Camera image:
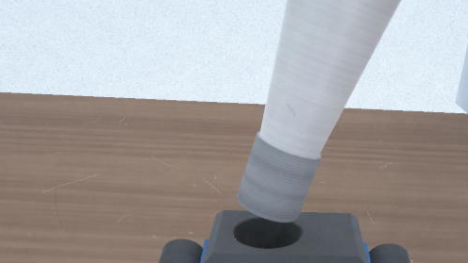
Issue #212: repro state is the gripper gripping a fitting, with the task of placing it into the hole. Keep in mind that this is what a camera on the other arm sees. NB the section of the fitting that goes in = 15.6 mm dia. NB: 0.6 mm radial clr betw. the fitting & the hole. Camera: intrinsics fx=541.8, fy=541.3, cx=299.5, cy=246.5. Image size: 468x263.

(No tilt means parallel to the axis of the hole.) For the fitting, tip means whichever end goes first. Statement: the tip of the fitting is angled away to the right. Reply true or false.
false
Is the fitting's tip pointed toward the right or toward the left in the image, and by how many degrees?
Toward the left, 18°
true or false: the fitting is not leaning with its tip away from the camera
true
